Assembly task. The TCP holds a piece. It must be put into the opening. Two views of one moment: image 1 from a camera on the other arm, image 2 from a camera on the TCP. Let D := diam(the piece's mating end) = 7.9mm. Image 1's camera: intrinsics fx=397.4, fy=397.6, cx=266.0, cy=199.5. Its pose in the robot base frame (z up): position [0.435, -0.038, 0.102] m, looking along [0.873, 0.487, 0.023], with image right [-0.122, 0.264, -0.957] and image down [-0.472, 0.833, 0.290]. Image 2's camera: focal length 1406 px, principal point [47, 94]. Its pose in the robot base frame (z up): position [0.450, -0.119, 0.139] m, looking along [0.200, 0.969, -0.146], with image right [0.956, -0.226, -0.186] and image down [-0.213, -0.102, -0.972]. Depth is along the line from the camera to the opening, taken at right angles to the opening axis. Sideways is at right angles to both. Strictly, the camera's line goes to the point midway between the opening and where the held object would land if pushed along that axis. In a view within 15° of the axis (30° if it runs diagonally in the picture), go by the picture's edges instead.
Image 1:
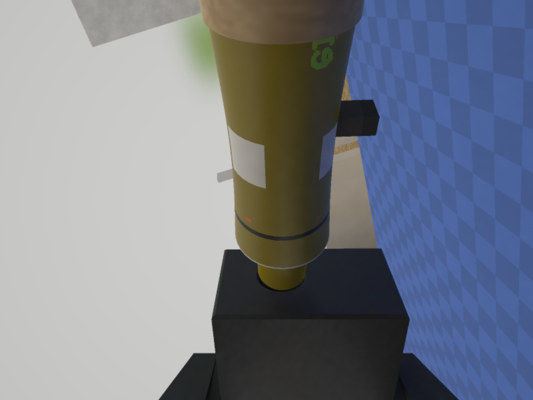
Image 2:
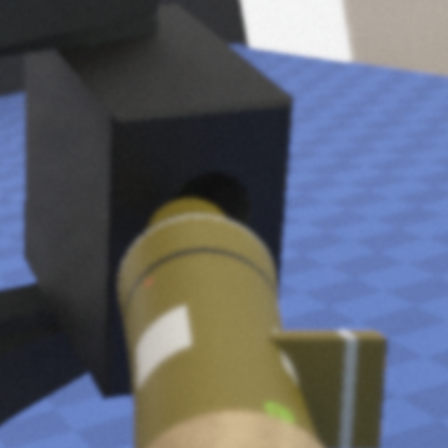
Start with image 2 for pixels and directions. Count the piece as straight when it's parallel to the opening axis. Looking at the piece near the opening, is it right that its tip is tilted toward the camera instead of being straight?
No
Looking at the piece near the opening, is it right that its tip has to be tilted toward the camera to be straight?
Yes
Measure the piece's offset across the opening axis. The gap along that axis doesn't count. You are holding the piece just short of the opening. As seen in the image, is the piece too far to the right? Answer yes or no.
No
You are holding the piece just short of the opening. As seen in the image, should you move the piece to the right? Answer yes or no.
Yes
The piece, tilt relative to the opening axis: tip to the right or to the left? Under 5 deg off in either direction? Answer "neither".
right
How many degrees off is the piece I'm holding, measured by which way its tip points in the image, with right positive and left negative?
13°
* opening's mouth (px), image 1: [281, 274]
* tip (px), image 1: [282, 270]
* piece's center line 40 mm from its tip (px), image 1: [281, 19]
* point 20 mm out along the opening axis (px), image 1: [280, 171]
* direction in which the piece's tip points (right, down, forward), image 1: [0.03, 0.70, 0.71]
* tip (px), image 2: [188, 235]
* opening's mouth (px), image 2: [209, 213]
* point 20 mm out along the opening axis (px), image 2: [297, 312]
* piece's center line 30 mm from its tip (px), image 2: [218, 413]
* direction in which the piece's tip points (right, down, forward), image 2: [0.02, -0.34, 0.94]
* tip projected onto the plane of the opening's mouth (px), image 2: [174, 218]
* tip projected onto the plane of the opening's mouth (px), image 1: [282, 288]
